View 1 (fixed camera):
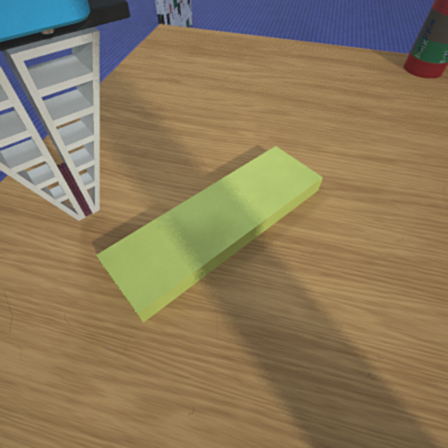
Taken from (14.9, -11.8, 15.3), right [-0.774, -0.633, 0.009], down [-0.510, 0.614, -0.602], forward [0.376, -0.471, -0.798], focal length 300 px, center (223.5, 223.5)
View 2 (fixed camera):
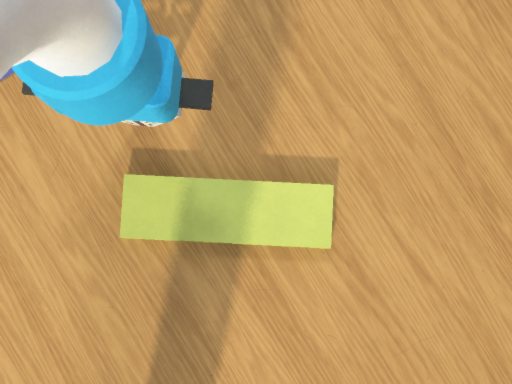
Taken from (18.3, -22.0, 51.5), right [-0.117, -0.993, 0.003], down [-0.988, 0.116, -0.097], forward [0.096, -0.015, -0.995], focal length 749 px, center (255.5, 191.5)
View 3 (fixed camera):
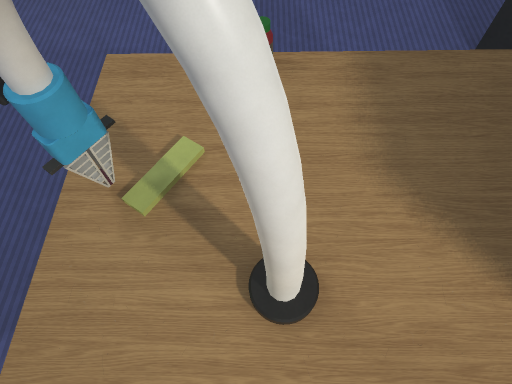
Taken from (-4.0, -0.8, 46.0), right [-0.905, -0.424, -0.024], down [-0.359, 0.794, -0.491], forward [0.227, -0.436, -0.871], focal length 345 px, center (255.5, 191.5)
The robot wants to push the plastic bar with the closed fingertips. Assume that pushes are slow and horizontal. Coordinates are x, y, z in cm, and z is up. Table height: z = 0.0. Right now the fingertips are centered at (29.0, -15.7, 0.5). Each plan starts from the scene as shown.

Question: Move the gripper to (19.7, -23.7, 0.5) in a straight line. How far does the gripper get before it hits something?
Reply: About 5.4 cm

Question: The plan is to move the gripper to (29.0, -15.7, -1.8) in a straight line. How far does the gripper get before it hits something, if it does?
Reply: About 0.6 cm

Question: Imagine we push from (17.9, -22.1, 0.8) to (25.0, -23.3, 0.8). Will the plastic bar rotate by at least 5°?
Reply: Yes.

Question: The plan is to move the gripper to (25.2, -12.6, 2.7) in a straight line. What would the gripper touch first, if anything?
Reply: Nothing

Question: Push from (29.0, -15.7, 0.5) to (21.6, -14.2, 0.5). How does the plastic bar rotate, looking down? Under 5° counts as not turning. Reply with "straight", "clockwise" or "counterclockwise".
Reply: counterclockwise

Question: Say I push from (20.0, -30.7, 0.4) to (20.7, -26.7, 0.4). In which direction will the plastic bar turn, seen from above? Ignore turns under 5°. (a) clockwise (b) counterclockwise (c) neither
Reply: c

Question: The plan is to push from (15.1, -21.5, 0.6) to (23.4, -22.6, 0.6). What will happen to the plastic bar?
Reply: It slides, and turns counterclockwise by about 30° (seen from above).
